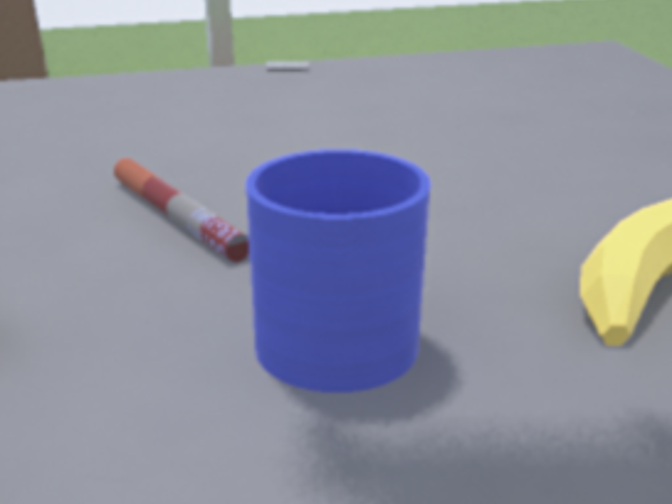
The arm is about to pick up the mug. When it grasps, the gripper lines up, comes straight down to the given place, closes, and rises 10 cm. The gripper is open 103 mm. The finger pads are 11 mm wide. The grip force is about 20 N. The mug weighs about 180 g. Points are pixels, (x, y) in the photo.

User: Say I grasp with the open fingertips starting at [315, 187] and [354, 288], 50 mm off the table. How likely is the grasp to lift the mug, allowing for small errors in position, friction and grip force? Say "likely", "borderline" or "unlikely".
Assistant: likely
